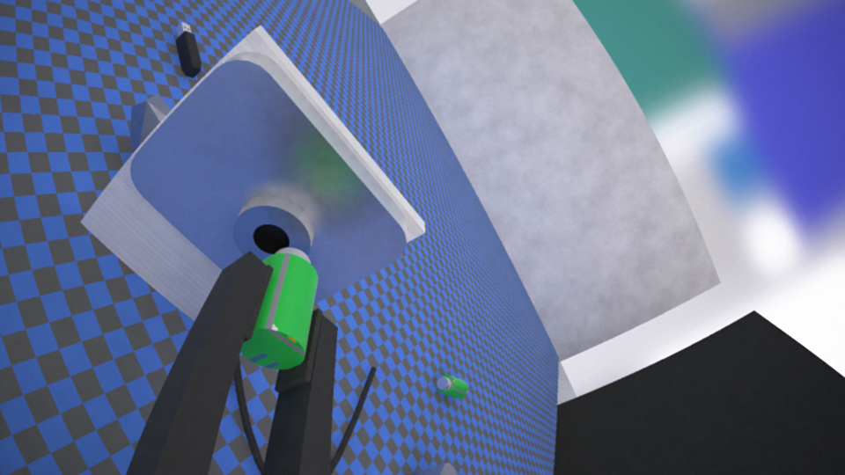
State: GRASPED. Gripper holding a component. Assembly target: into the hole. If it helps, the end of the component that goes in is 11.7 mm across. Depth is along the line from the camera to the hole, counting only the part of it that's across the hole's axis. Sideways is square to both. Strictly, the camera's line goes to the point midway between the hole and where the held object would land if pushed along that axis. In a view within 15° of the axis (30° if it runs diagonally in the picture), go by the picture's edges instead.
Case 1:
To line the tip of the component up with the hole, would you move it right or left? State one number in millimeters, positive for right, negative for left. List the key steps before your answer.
Leading end at [292, 261], hole at [271, 239]
Gap along the axis ≈ 9.9 mm
Pushed straight in, it lands at [298, 241]
Its miss has a component of 26.2 px right
Scale that way ≈ 3.08 px/mm
Offset = 26.2 / 3.08 = 8.5 mm
Final answer: -8.5
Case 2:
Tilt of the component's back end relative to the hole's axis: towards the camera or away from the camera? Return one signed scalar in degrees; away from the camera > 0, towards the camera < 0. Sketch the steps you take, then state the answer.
If it were straight, the component would be seen about 43° from end-on
It's seen about 45° from end-on
Its back end leans 45 - 43 = 2° away from the camera, so its leading end points towards the camera
Final answer: 2
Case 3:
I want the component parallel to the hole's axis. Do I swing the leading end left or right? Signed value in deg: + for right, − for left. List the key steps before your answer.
Leading end at [292, 261]
30 mm back along its center line: [272, 341]
If it were straight, that would be at [270, 338]
The difference has a component of 3.1 px right
At about 3.9 px/mm, that's 3.1 / 3.9 = 0.8 mm
Its back end leans asin(0.8 / 30) = 2° that way, so its leading end points left
Final answer: 2
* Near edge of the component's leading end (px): [296, 248]
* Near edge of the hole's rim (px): [275, 225]
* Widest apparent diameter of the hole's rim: 38 px
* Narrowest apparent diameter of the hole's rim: 29 px
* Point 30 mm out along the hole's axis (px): [246, 307]
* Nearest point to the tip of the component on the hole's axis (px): [263, 259]
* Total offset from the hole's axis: 9.1 mm
